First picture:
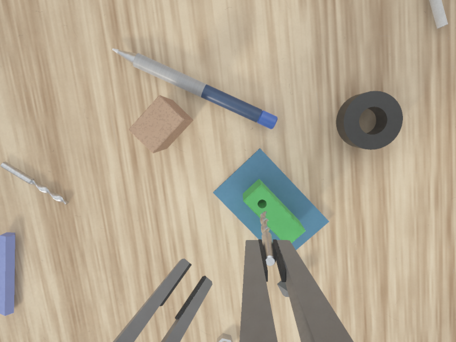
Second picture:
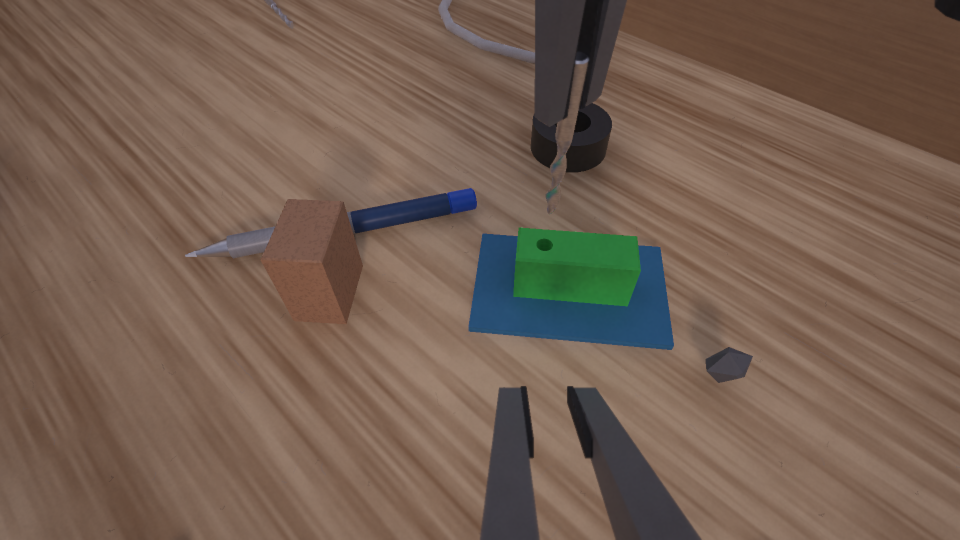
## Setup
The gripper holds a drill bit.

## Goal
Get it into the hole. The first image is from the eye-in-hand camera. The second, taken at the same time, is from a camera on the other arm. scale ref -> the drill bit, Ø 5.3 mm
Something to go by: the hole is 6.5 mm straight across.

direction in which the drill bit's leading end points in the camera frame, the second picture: [-0.01, 0.56, 0.83]
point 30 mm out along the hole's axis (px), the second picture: (552, 187)
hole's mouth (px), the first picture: (262, 203)
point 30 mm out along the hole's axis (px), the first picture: (265, 216)
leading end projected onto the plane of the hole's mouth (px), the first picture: (261, 205)
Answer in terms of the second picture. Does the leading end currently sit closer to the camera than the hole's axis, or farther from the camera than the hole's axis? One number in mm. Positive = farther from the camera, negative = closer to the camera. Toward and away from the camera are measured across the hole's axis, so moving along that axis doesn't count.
-1.1
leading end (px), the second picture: (550, 208)
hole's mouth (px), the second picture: (544, 244)
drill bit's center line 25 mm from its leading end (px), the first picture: (265, 229)
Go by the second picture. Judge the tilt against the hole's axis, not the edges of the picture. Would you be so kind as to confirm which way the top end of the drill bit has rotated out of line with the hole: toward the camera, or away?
Toward
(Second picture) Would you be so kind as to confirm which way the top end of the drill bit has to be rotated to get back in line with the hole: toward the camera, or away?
Away
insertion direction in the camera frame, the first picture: [0.04, -0.15, 0.99]
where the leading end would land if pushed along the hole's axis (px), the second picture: (545, 247)
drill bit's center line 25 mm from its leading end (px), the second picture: (560, 156)
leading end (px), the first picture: (263, 213)
